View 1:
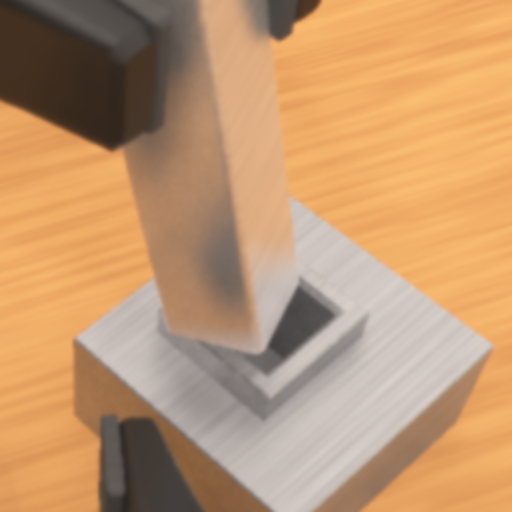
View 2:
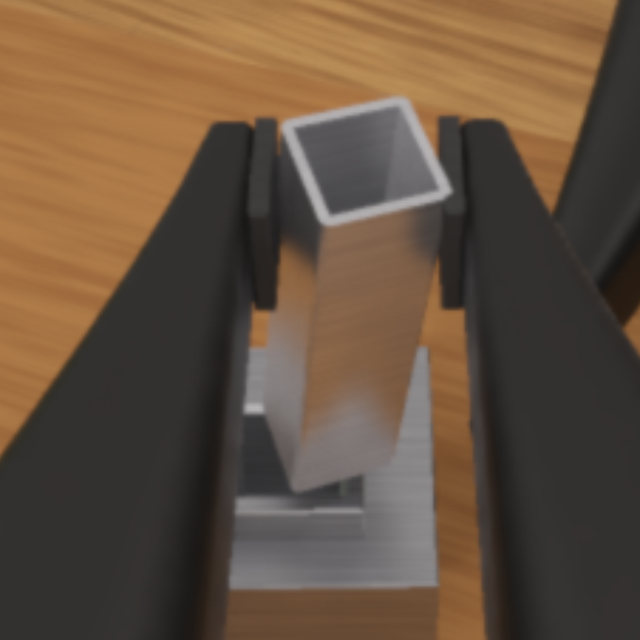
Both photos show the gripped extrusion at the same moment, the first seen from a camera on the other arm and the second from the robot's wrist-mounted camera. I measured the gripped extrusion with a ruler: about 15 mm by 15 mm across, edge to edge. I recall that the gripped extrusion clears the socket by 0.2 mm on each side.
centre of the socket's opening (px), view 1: [264, 309]
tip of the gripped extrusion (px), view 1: [232, 304]
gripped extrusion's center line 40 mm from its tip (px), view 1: [192, 84]
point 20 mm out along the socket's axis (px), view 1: [282, 220]
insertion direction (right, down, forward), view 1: [0.02, 0.50, 0.86]
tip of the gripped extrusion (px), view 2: [327, 432]
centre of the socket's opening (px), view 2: [287, 449]
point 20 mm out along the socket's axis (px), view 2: [280, 354]
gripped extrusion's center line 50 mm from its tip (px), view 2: [356, 224]
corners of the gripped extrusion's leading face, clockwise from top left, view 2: [260, 401], [359, 375], [395, 464], [293, 494]
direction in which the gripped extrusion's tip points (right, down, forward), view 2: [-0.11, 0.62, 0.78]
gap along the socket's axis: 0.5 cm
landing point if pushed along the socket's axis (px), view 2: [328, 457]
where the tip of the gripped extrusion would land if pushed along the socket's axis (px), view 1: [229, 326]

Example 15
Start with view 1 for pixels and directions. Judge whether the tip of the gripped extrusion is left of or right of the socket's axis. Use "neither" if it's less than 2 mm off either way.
left

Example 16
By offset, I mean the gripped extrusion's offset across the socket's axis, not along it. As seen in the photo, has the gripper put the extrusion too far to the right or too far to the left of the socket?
It has put it too far to the left.

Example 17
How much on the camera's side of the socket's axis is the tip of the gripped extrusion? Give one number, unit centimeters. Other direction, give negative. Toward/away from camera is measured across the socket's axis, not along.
0.4

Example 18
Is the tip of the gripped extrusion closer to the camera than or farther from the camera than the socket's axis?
closer

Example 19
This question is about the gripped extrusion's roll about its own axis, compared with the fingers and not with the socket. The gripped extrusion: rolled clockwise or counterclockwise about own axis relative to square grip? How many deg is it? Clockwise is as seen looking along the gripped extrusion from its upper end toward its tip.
counterclockwise, 20°

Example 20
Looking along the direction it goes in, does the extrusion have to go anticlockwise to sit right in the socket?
No

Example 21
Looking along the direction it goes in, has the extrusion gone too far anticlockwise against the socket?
Yes

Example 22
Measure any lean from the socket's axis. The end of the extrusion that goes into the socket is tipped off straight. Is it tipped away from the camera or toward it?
toward

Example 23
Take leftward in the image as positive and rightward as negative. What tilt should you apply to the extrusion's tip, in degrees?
13°

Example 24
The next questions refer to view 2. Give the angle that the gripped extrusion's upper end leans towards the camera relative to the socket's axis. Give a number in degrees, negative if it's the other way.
12

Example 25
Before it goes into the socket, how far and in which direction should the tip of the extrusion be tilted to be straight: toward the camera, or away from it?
12° toward the camera
